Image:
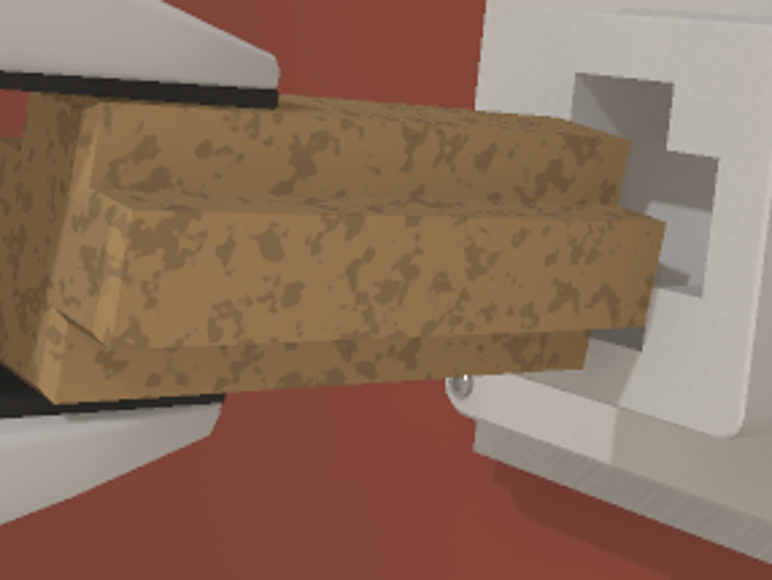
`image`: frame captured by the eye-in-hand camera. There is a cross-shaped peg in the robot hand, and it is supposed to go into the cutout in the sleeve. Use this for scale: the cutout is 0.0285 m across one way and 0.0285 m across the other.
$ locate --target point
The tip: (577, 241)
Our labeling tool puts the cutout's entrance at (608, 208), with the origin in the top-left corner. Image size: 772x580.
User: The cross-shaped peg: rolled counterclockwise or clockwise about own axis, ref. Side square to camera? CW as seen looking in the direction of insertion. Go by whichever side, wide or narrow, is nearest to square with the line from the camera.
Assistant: Clockwise
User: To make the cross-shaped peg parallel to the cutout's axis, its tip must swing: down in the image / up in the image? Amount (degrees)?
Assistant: 0 degrees
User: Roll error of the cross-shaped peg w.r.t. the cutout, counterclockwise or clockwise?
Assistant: Clockwise
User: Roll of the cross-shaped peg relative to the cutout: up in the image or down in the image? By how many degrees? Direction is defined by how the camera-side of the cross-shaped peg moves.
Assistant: 7 degrees down
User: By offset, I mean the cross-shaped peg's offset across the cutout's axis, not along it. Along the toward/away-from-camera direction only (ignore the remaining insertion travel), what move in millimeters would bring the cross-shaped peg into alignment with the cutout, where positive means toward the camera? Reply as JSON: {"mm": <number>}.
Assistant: {"mm": 4.4}
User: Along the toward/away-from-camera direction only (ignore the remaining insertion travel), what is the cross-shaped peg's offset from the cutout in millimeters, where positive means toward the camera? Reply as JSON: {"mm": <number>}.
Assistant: {"mm": -4.4}
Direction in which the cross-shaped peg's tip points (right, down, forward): [0.74, 0.04, 0.67]
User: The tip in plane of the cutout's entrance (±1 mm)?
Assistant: Yes
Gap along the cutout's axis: 0.2 mm
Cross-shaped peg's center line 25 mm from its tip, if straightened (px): (403, 239)
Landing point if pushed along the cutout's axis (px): (578, 241)
